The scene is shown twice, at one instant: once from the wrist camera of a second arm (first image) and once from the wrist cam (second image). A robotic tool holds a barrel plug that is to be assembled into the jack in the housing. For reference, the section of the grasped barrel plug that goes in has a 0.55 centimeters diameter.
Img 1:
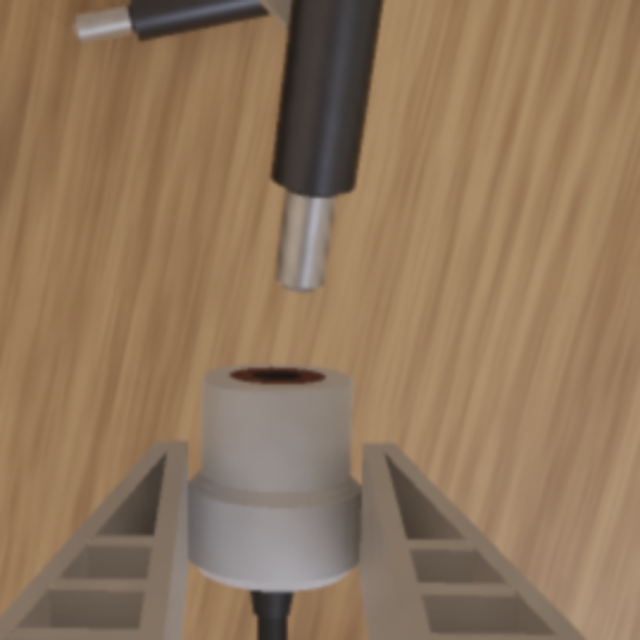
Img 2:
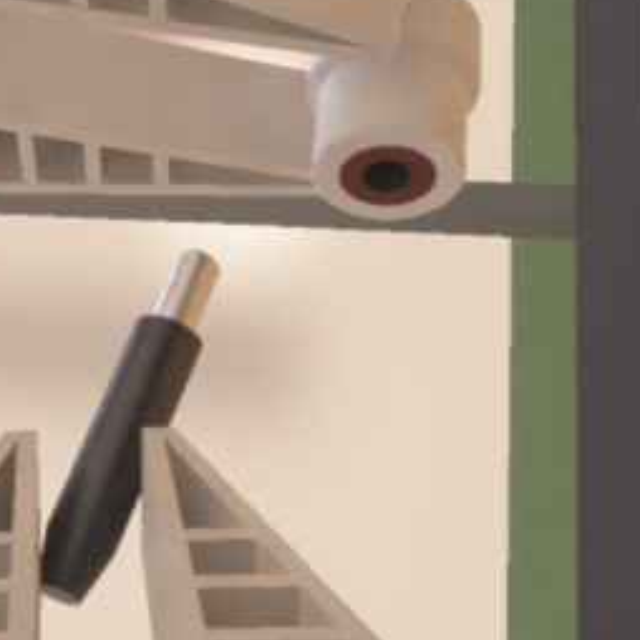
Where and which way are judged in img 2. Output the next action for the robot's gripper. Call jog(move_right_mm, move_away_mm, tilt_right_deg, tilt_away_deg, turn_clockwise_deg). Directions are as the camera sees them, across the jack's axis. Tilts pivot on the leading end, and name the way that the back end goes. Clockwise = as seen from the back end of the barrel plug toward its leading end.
jog(21.3, -1.2, 15, -5, 0)

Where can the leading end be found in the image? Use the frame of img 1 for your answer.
(298, 285)

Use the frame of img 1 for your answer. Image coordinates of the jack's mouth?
(277, 375)

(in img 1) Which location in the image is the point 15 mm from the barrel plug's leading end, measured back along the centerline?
(318, 141)

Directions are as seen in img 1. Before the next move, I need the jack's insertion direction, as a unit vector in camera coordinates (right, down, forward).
[-0.01, 0.97, 0.23]

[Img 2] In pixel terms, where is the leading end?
(201, 258)

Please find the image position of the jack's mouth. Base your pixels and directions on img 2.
(387, 176)

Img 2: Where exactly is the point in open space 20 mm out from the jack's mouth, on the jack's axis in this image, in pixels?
(379, 312)

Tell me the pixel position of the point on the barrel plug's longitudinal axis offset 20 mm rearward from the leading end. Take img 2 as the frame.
(141, 398)

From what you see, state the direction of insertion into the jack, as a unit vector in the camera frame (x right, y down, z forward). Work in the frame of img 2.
[0.17, -0.87, 0.46]

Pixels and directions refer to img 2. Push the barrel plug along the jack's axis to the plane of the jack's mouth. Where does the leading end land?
(212, 173)

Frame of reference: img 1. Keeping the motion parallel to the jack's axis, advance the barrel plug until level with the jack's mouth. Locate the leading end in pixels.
(295, 412)

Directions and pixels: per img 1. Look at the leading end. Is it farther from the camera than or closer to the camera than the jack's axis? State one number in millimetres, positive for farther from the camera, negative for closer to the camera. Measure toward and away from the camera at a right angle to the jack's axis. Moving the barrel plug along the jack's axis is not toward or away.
-21
